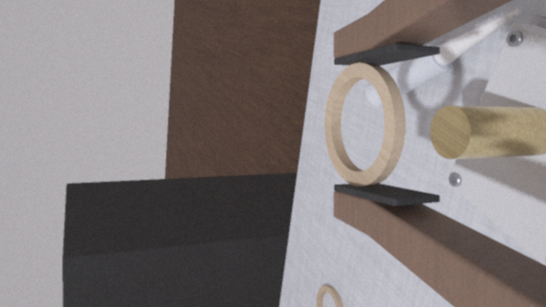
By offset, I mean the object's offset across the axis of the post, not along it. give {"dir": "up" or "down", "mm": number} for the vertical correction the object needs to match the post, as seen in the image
{"dir": "down", "mm": 2.8}

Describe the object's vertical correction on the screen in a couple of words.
Move it down

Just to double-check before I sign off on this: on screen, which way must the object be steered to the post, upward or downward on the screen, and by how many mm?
Downward, 2.8 mm

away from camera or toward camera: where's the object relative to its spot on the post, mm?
away from camera, 1.0 mm
